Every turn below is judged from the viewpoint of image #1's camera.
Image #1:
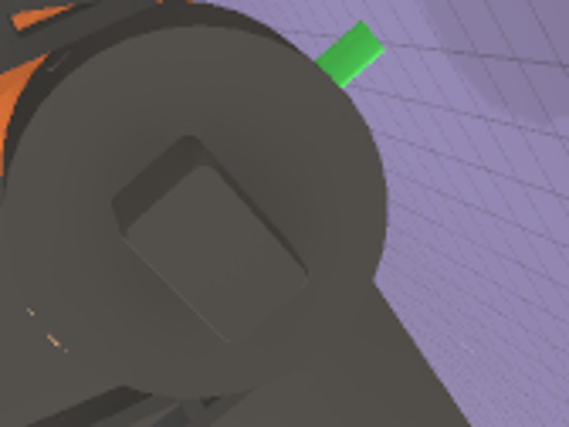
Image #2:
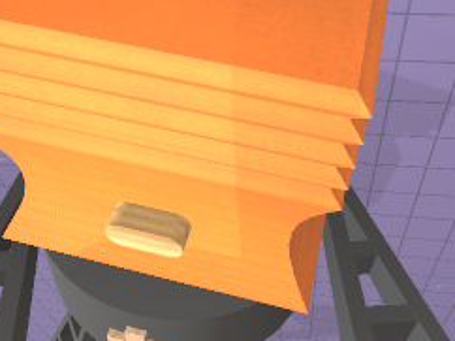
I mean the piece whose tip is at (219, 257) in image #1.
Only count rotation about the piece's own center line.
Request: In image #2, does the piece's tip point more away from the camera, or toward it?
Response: Away

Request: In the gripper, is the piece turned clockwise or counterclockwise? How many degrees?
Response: 18° counterclockwise

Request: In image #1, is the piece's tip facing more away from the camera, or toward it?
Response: Toward
